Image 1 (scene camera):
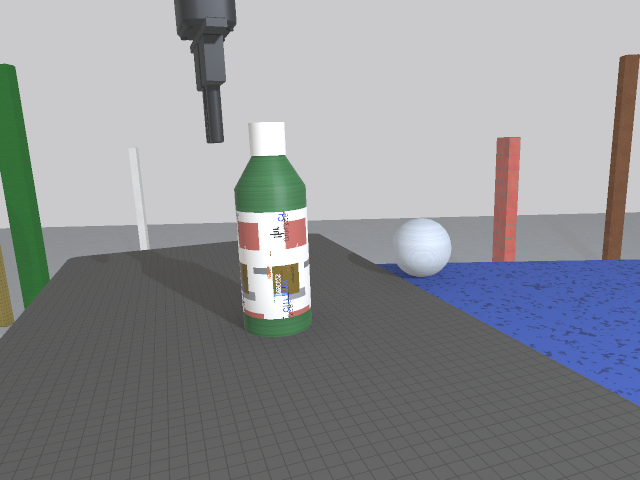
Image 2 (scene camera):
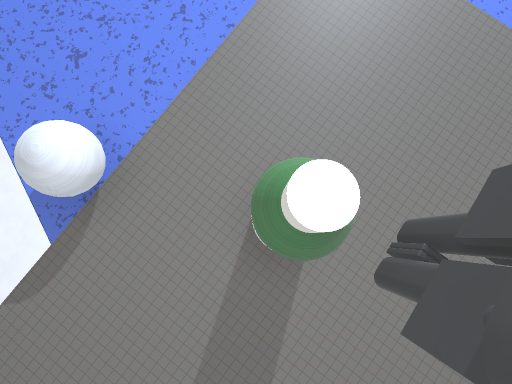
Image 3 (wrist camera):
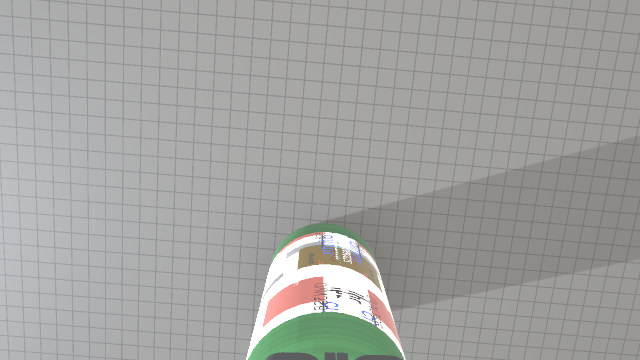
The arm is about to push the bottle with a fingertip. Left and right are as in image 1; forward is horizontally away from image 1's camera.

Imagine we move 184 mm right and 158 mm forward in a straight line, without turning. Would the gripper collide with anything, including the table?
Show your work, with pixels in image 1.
Path of the gripper's tip: (215, 143) to (417, 136)
Height above the table: 151 mm to 151 mm
After 24 mm, a finger hits the bottle at (249, 123).
Answer: Yes.
